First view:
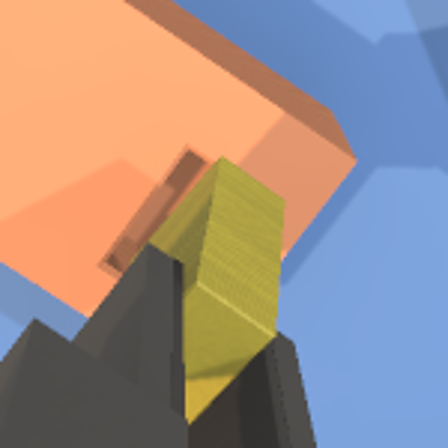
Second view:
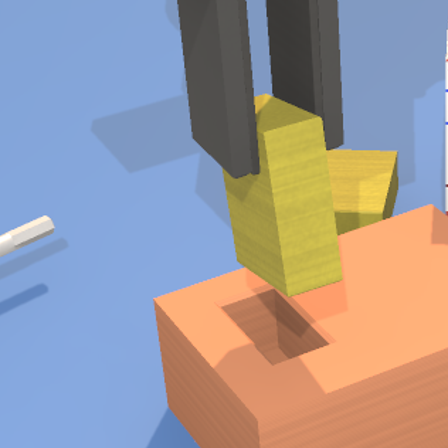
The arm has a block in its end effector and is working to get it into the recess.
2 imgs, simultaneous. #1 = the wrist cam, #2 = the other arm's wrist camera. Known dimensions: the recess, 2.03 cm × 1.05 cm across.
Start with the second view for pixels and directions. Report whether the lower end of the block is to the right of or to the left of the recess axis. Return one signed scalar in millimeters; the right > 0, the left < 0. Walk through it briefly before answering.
Leading end at (288, 271), recess at (273, 321)
Gap along the axis ≈ 13.7 mm
Pushed straight in, it lands at (293, 340)
Its miss has a component of 18.4 px to the right
Scale that way ≈ 5.94 px/mm
Offset = 18.4 / 5.94 = 3.1 mm
=> +3.1
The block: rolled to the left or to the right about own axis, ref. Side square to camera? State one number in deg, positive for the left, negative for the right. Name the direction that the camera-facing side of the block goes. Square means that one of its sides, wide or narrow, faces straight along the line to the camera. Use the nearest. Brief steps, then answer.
Across its leading end, its midline runs from (261, 280) to (315, 263)
Square to the camera, that would run from (259, 276) to (318, 267)
So it's rolled about 23° to the right
=> -23
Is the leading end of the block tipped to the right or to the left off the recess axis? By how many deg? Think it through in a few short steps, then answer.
Leading end at (288, 271)
20 mm back along its center line: (271, 153)
If it were straight, that would be at (280, 162)
The difference has a component of 8.6 px to the left
At about 6.47 px/mm, that's 8.6 / 6.47 = 1.3 mm
Its tail end leans asin(1.3 / 20) = 4° that way, so its leading end points to the right
=> 4 degrees right
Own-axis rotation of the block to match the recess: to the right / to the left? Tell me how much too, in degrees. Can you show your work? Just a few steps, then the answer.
Across its leading end, its midline runs from (261, 280) to (315, 263)
Matched to the recess, that would run from (262, 280) to (315, 263)
So it's rolled about 1° to the left
=> 1 degree right
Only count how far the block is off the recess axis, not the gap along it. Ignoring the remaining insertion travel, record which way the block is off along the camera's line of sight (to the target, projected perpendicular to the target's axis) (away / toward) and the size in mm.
Toward, 6.0 mm
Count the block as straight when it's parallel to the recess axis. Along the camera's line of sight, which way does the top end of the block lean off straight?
Away from the camera
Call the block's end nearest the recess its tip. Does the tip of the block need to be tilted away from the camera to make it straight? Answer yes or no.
yes
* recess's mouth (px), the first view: (177, 229)
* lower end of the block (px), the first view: (206, 230)
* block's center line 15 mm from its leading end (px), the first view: (192, 301)
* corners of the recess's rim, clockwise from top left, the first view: (188, 150), (250, 192), (166, 305), (104, 264)
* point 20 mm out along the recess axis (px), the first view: (176, 295)
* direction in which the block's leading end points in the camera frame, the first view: [0.13, -0.32, 0.94]
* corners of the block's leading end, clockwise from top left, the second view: (237, 263), (289, 247), (343, 280), (288, 298)
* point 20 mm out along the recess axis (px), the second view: (265, 220)
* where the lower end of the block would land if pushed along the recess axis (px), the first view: (203, 190)
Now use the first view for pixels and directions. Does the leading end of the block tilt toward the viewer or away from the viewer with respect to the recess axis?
toward
